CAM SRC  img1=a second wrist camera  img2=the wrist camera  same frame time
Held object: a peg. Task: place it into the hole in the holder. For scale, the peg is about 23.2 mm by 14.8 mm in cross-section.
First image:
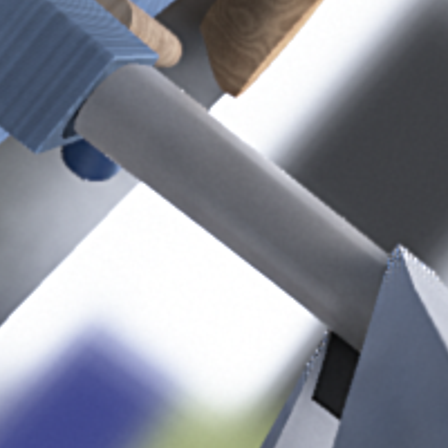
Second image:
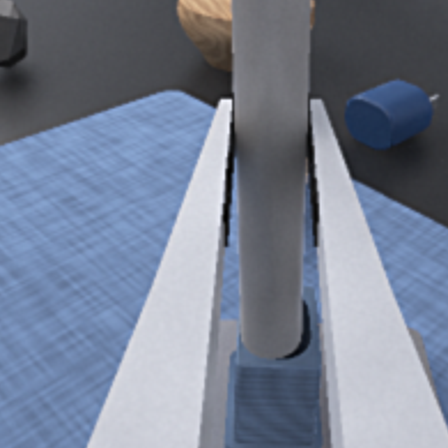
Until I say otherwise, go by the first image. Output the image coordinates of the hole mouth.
[104, 101]

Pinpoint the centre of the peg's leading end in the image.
[117, 99]

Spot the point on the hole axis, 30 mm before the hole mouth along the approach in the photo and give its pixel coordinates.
[240, 212]

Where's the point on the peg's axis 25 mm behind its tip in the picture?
[233, 190]

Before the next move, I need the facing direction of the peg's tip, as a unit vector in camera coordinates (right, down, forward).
[-0.77, -0.62, -0.11]

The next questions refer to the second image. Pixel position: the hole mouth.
[278, 322]

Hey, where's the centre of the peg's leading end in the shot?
[271, 319]

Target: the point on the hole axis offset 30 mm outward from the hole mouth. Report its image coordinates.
[285, 221]

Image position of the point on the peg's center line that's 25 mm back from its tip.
[271, 242]

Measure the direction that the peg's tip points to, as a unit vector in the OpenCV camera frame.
[0.00, 0.88, 0.47]

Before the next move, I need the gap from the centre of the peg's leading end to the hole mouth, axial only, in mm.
2

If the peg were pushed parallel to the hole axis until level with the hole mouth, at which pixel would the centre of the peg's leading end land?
[270, 324]

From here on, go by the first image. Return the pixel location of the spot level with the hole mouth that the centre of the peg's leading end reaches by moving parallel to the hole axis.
[109, 92]

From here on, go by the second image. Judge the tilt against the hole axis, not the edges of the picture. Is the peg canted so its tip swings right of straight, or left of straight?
Right

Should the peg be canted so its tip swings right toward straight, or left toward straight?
Left

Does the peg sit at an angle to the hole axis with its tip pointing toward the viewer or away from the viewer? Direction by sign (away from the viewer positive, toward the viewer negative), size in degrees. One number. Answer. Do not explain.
7
